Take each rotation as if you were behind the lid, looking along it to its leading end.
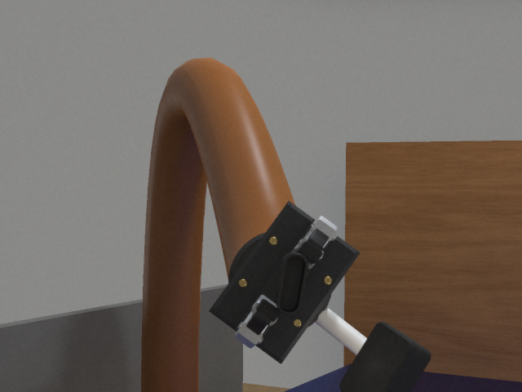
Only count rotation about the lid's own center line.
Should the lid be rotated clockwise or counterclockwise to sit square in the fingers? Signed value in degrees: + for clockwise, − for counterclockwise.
-26.1
